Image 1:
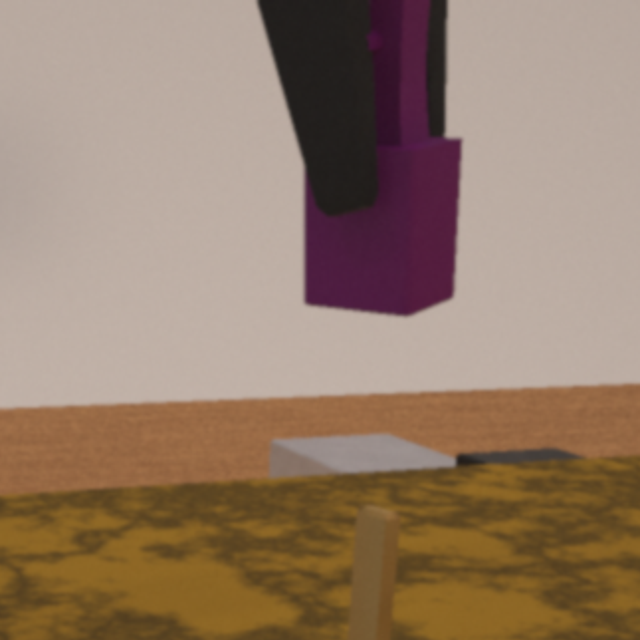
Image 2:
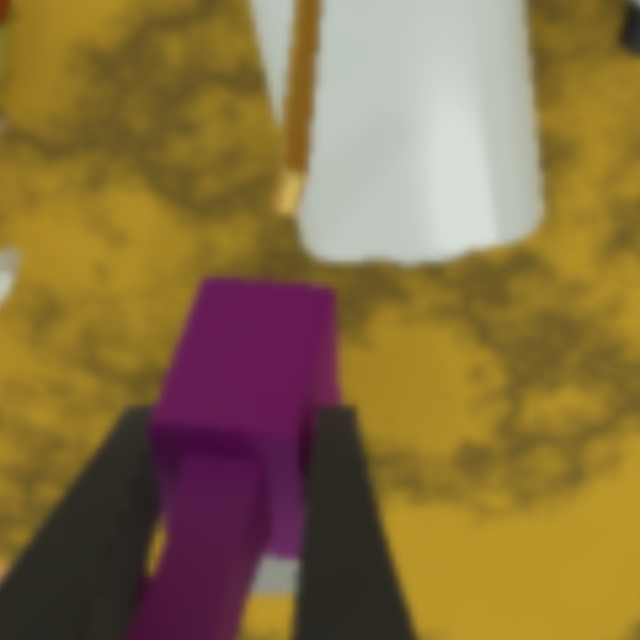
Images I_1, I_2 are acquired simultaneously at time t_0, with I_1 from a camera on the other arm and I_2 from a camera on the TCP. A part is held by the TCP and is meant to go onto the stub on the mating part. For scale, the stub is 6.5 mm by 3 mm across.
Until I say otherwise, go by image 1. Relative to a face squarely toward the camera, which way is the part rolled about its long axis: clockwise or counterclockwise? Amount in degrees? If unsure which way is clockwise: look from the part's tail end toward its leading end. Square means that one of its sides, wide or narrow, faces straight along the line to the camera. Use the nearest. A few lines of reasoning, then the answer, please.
Across its leading end, its midline runs from [326, 295] to [433, 307]
Square to the camera, that would run from [317, 302] to [440, 300]
So it's rolled about 30° clockwise
Answer: Clockwise, 30°
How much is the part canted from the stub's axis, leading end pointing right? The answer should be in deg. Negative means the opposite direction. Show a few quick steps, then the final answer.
Leading end at [378, 301]
30 mm back along its center line: [384, 68]
If it were straight, that would be at [395, 68]
The difference has a component of 10.7 px left
At about 7.56 px/mm, that's 10.7 / 7.56 = 1.4 mm
Its tail end leans asin(1.4 / 30) = 3° that way, so its leading end points right
Answer: 3
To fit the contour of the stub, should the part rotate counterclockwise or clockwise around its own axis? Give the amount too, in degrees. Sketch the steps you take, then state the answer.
Across its leading end, its midline runs from [326, 295] to [433, 307]
Matched to the stub, that would run from [339, 292] to [420, 311]
So it's rolled about 18° counterclockwise
Answer: Clockwise, 18°
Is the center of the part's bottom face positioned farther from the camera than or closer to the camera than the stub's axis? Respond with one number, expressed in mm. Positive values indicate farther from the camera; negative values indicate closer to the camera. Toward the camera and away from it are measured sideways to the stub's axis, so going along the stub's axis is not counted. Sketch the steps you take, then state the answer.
Image 1: leading end at [378, 301], stub at [378, 509]
Image 2: leading end at [272, 342], stub at [289, 196]
Let g be the gap along the axis, d the offset away from image 1's camera, and s the offset to the right in image 1
s ≈ -2.3 mm
In image 1 it looks 29.2 mm out along the axis: 0.97 g + 0.23 d = 29.2
In image 2 it looks -0.3 mm across the axis (right is positive): 0.8 d + 0.6 s = -0.3
Solving: g = 29.8 mm, d = 1.3 mm
Answer: 1.3
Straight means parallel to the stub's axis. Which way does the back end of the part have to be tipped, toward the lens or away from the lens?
Away from the lens
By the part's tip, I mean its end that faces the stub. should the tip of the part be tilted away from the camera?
no
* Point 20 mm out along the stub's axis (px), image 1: [389, 372]
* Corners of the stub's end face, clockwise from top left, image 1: [358, 506], [371, 504], [400, 512], [386, 514]
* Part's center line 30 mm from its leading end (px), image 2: [206, 569]
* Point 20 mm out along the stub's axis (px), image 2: [279, 302]
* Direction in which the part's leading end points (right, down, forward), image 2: [0.17, -0.63, 0.75]
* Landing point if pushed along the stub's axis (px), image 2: [288, 178]
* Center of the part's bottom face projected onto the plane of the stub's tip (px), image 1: [363, 506]
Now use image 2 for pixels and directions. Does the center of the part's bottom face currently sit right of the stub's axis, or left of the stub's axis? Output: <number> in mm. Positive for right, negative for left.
-0.3
